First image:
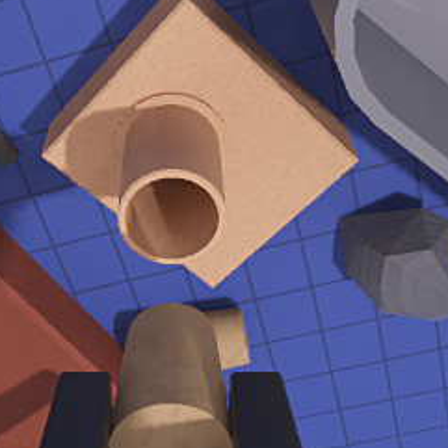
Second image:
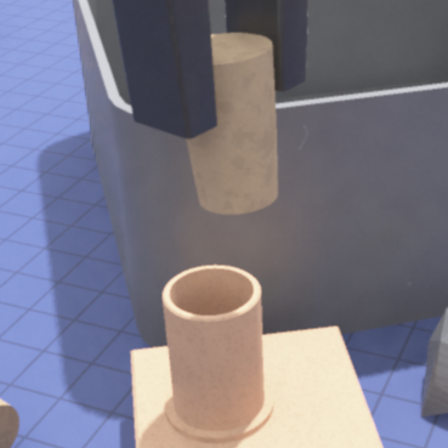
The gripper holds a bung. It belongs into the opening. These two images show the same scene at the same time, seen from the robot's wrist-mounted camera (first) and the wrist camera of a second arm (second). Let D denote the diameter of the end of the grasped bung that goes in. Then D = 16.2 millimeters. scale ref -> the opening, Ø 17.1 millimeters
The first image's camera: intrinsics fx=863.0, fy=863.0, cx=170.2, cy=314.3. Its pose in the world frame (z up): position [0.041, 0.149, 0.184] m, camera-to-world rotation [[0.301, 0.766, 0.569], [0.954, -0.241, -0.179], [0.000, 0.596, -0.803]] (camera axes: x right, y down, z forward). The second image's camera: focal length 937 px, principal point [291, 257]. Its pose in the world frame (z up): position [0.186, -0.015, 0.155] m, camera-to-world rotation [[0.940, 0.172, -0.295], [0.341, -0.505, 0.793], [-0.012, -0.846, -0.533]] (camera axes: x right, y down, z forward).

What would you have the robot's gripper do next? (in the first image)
Tilt the bung's rear end 4° farther from the camera, pivoting on its tip. Shift the bung 8.5 mm closer to the camera. Then guide it straight in.
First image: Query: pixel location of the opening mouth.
[171, 219]
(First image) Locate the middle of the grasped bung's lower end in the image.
[171, 340]
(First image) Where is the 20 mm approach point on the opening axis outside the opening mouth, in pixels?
[172, 282]
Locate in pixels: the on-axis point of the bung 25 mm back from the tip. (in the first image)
[170, 440]
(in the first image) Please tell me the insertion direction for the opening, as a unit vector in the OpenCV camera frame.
[0.00, -0.60, 0.80]
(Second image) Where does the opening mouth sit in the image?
[211, 290]
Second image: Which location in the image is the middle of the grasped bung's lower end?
[238, 196]
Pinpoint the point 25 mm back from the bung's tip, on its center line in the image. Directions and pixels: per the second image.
[223, 64]
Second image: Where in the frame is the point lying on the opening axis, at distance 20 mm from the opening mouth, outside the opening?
[205, 203]
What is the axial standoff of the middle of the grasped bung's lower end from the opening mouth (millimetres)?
24.4 mm
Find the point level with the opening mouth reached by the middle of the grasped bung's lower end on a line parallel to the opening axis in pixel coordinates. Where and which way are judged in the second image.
[243, 305]
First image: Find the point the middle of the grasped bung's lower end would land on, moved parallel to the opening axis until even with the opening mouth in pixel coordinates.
[171, 259]
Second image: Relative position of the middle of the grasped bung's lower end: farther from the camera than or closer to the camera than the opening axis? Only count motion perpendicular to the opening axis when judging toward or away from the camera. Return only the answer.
Closer
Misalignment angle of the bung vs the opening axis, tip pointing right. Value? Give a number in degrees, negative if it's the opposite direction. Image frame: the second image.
3
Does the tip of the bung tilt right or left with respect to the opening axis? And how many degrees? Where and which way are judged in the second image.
Right, 3°
